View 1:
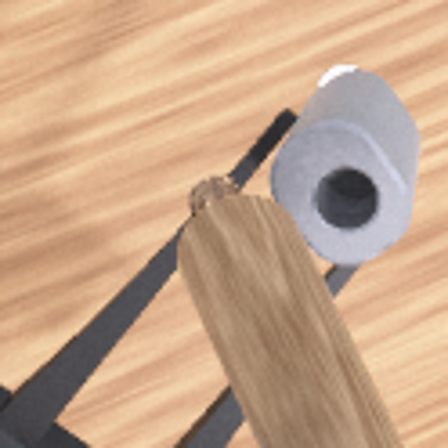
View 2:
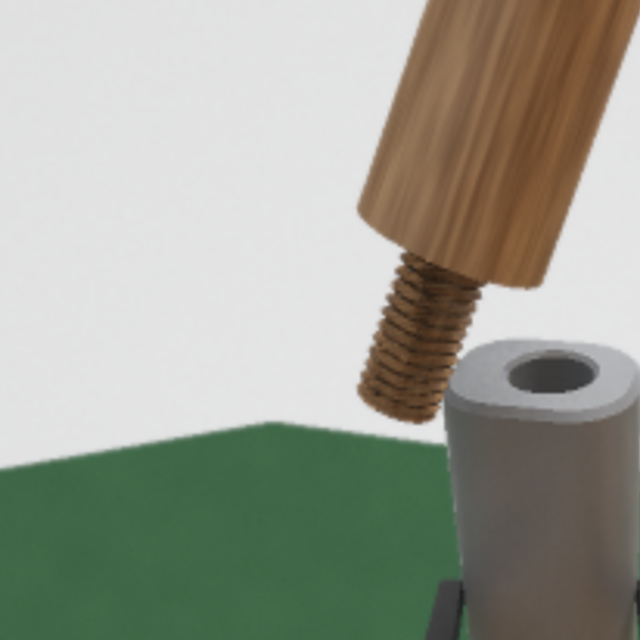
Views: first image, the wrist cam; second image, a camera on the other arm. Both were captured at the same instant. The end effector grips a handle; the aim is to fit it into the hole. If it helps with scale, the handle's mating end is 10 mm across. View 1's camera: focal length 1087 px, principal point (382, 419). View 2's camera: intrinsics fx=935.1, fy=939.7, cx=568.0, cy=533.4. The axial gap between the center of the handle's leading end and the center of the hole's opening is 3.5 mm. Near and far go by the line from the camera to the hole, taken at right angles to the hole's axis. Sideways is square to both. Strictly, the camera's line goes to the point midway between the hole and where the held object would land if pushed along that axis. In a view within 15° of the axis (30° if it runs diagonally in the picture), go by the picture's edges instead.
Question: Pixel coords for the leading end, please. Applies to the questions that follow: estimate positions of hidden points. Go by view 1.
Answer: (214, 198)

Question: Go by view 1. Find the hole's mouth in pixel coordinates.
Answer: (345, 200)

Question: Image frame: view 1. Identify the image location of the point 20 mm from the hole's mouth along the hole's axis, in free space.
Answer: (334, 236)

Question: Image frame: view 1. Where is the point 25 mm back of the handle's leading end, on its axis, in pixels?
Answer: (247, 268)

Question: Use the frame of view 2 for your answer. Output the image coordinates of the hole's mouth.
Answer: (551, 371)

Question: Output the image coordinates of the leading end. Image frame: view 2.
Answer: (396, 403)

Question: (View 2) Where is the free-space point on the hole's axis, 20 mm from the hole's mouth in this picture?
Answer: (545, 217)

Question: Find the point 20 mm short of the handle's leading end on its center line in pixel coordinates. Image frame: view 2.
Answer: (453, 240)

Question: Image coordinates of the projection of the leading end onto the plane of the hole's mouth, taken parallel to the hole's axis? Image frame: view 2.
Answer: (400, 430)

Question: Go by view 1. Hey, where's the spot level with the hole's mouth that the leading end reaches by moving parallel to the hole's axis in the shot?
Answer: (218, 193)

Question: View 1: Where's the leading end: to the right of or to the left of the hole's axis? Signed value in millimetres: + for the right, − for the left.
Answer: -20.8

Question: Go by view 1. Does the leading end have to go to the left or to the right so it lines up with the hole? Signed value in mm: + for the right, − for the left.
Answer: 20.8

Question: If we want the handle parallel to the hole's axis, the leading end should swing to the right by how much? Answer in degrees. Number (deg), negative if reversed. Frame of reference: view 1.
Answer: 25

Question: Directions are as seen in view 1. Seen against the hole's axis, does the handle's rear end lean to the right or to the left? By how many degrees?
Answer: 25 degrees right
